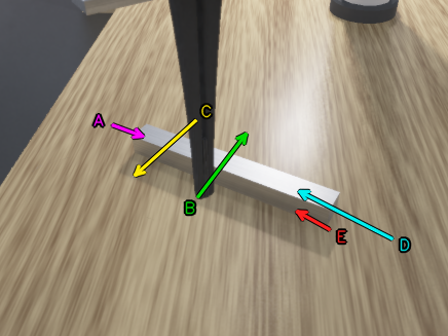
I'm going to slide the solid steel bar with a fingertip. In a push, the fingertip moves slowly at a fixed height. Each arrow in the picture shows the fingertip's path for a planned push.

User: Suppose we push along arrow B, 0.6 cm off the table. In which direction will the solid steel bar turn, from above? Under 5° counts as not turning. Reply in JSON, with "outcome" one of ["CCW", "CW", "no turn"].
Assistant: {"outcome": "CW"}
